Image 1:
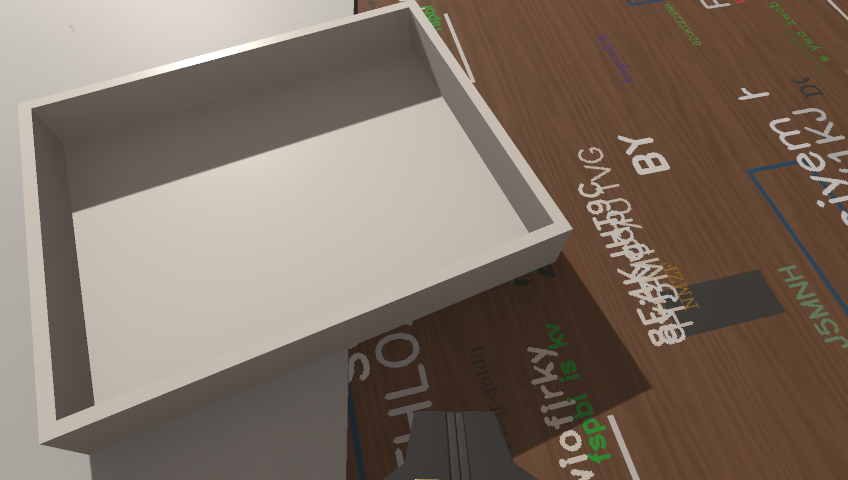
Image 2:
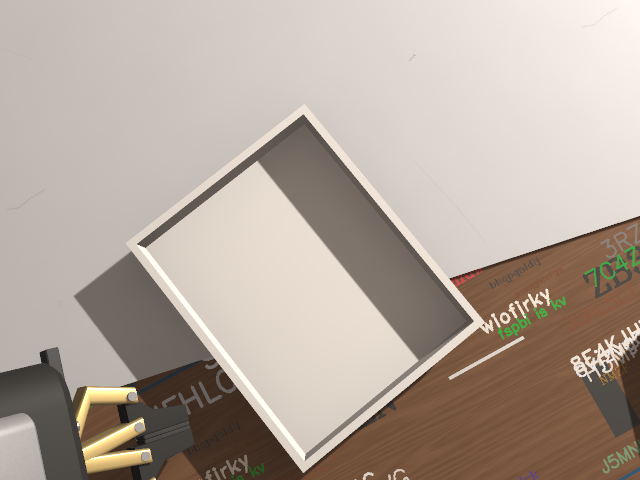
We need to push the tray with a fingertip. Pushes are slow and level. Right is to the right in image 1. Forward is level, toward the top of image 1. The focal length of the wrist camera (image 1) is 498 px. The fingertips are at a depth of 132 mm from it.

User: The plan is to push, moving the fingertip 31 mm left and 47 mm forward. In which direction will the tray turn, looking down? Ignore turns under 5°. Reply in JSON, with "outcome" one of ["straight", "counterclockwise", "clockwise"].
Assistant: {"outcome": "straight"}

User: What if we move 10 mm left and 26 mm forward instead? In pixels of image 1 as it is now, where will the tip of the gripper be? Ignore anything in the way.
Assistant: (417, 332)

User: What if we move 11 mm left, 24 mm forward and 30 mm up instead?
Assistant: (414, 299)
